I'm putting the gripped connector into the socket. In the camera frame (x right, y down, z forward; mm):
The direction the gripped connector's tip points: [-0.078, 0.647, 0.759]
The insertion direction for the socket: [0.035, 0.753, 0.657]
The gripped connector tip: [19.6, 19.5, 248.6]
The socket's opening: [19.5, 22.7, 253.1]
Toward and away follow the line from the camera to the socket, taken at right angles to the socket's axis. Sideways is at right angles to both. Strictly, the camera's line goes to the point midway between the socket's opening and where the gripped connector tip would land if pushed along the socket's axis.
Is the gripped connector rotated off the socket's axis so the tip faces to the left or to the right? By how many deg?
7° left

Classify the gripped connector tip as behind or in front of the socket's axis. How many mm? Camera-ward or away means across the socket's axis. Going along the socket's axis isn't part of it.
1.2 mm in front

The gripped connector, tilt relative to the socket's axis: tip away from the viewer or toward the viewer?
away

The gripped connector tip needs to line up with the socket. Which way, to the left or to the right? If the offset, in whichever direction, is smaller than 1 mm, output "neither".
neither
